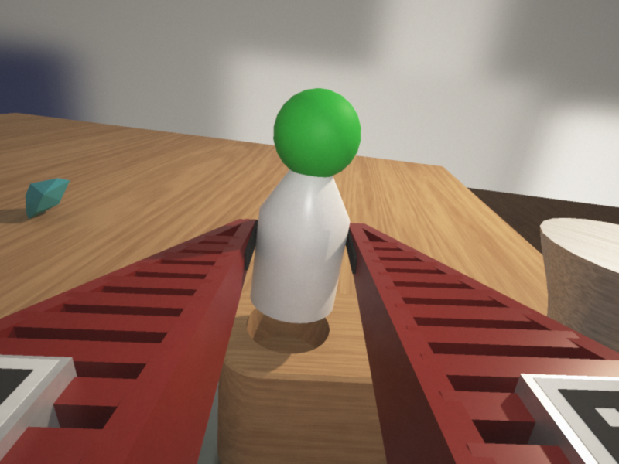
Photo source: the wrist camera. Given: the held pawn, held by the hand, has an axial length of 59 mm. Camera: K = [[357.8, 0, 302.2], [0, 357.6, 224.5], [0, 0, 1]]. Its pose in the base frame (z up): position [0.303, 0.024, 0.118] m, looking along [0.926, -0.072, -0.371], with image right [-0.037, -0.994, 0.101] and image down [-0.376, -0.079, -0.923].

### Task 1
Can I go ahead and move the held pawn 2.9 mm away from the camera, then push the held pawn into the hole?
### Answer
No. Tilt the held pawn's top 2.4° left and 3.1° towards the camera, pivoting on its leading end. Then make that move, and slide it straight in.

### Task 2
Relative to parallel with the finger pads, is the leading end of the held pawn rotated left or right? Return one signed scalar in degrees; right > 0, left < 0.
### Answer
-6.1

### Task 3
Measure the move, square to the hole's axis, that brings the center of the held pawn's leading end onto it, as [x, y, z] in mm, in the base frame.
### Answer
[2.9, 0.1, 0.0]

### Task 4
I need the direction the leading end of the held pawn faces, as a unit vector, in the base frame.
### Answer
[-0.05, 0.05, -1.00]
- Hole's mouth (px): x=288, y=324
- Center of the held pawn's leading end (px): x=291, y=299
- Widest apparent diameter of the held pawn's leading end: 80 px
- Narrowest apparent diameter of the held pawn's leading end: 42 px
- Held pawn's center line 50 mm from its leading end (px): x=318, y=128
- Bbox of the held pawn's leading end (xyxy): [251, 280, 331, 323]
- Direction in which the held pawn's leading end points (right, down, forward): [-0.14, 0.94, 0.32]
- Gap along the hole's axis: 11.2 mm
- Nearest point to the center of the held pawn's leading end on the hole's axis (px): x=291, y=294
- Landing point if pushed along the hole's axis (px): x=288, y=330
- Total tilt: 3.9°
